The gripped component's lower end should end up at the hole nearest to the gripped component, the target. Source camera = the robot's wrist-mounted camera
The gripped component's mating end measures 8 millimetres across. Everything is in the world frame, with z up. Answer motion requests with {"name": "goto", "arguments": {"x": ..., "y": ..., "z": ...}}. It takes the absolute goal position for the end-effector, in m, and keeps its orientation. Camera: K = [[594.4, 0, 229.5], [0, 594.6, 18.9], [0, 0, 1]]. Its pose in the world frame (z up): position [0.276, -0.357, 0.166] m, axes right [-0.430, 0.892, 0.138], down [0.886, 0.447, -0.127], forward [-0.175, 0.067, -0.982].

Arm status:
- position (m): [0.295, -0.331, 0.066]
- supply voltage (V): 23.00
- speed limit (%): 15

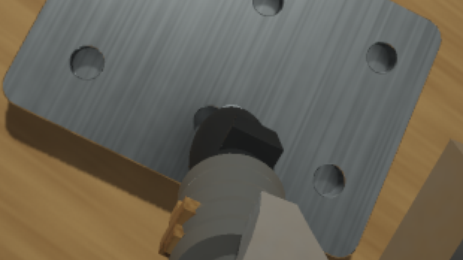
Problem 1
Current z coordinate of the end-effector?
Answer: 0.066 m
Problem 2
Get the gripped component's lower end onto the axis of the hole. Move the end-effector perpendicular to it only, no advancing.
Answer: {"name": "goto", "arguments": {"x": 0.298, "y": -0.335, "z": 0.066}}
